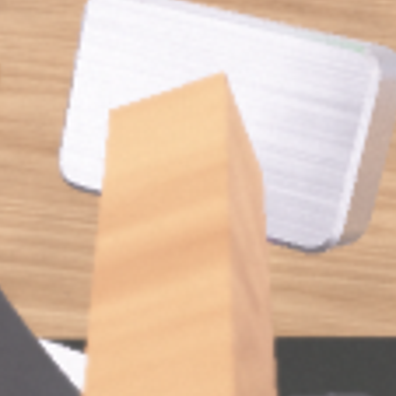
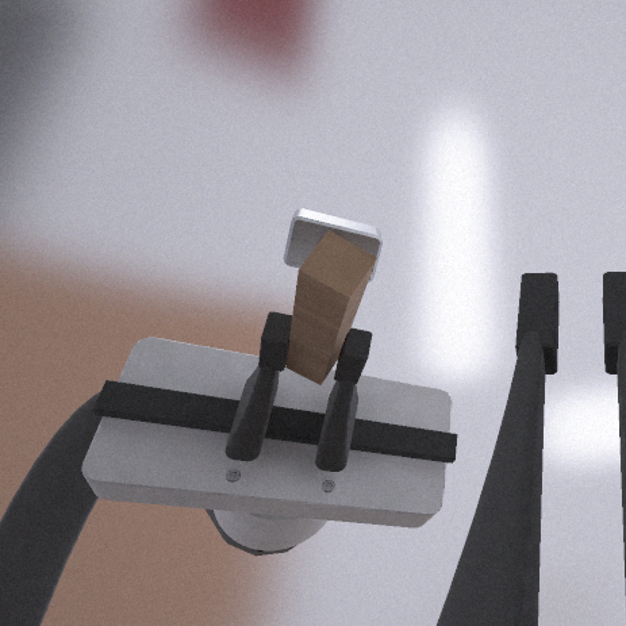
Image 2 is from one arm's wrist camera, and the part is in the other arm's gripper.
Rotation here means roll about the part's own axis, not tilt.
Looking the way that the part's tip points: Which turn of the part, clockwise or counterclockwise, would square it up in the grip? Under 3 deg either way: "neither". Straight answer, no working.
Clockwise
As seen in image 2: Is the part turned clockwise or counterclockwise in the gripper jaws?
Clockwise
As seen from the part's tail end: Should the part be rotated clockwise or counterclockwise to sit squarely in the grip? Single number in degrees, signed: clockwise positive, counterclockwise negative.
19
